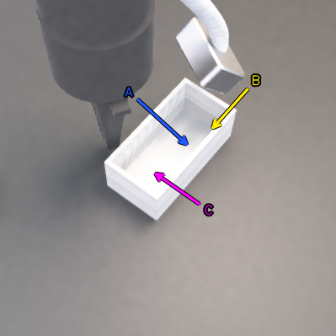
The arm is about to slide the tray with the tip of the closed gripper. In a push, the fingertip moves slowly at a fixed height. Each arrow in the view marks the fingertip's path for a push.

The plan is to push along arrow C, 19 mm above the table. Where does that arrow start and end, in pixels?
From (198, 203) to (155, 173)

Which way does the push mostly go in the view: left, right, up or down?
left

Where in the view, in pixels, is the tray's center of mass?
(170, 150)

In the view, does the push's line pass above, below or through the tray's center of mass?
Below it

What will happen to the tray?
It slides, and turns clockwise by about 25° (seen from above).
